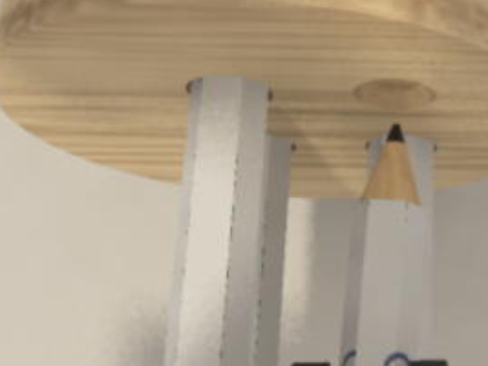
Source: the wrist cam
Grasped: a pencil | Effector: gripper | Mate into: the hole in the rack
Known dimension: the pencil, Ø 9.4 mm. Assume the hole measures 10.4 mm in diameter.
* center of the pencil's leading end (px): (396, 124)
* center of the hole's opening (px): (394, 94)
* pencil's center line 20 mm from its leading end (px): (384, 275)
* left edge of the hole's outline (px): (352, 93)
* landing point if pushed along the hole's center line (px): (396, 114)
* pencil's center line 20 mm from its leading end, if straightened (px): (392, 274)
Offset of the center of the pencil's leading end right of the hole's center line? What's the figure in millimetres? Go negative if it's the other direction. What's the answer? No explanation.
0.3
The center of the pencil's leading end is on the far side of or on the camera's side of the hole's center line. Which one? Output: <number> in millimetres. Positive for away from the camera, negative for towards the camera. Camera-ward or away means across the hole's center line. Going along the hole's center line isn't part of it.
6.7
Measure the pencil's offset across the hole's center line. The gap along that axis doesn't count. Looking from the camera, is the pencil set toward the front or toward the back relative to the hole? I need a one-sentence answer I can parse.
It is set toward the back.
